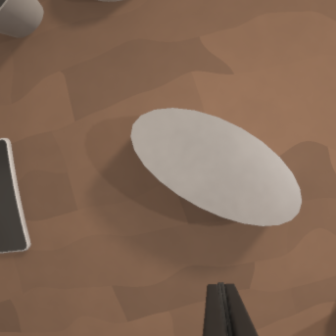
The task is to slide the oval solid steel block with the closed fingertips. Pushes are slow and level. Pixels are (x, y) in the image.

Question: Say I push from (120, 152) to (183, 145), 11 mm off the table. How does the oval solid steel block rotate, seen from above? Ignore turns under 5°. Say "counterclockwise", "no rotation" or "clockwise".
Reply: clockwise
